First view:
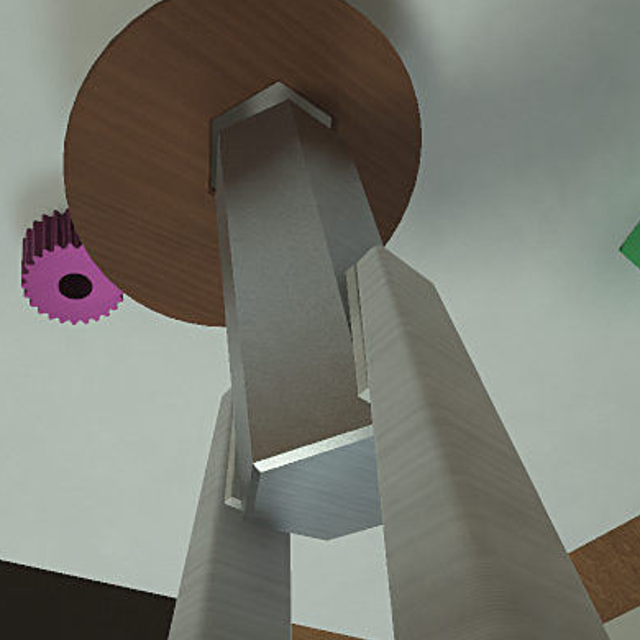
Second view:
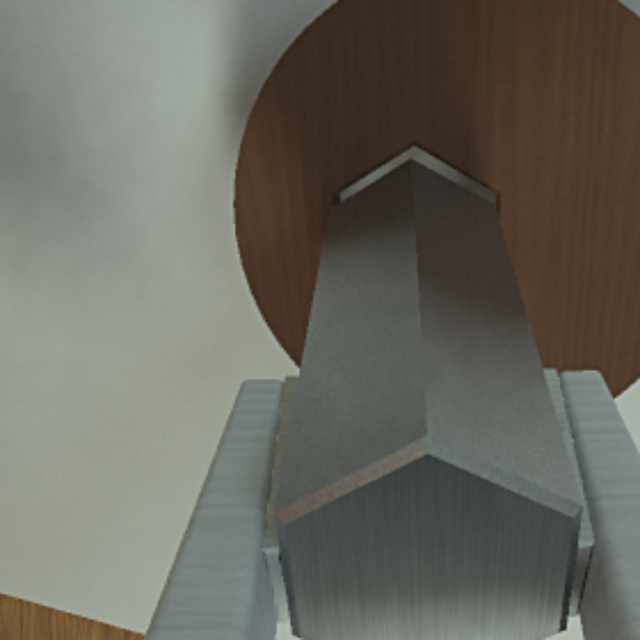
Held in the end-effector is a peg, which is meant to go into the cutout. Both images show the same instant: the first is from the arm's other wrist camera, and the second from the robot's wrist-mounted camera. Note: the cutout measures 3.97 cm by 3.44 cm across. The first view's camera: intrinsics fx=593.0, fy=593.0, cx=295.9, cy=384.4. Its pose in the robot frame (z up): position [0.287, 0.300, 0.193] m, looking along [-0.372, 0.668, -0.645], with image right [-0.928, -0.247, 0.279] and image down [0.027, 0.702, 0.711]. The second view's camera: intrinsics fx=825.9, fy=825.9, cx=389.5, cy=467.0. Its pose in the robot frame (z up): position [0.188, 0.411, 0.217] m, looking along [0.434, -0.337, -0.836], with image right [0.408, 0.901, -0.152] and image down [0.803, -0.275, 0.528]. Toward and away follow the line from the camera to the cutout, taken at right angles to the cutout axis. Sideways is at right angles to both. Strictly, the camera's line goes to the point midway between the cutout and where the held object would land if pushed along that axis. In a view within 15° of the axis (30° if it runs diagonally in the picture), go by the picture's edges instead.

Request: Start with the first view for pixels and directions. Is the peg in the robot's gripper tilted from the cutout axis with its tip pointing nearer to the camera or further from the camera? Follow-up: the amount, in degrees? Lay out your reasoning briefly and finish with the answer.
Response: If it were straight, the peg would be seen about 31° from end-on
It's seen about 32° from end-on
Its back end leans 32 - 31 = 1° further from the camera, so its tip points nearer to the camera
So: nearer, 1°
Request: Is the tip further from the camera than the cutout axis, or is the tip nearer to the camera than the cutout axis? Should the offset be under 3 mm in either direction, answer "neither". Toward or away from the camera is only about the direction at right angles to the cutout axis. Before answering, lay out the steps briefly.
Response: The first view: tip at (278, 167), cutout at (273, 157)
The second view: tip at (412, 250), cutout at (416, 241)
Let g be the gap along the axis, d the offset away from the first view's camera, and s the offset to the right in the first view
s ≈ 0.0 mm
In the first view it looks 3.0 mm out along the axis: 0.5 g + 0.87 d = 3.0
In the second view it looks 2.0 mm out along the axis: 0.31 g - 0.95 d - 0.06 s = 2.0
Solving: g = 6.2 mm, d = -0.1 mm
So: neither
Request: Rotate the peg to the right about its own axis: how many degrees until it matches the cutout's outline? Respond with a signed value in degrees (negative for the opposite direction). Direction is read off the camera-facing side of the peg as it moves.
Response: -1
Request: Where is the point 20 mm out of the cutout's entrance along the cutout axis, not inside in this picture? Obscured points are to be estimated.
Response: (292, 192)
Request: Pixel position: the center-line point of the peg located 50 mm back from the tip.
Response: (304, 291)
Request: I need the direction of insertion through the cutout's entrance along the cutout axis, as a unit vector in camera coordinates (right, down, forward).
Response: [-0.28, -0.71, 0.64]
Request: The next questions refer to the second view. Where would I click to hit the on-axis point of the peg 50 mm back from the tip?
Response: (418, 364)
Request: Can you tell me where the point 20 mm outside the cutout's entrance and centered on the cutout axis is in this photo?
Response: (403, 271)
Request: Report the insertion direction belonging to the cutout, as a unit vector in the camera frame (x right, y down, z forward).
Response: [0.15, -0.53, 0.84]
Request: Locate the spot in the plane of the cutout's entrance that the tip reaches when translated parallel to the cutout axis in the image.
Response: (416, 241)
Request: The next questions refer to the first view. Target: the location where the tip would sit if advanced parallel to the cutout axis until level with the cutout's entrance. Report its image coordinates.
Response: (272, 156)
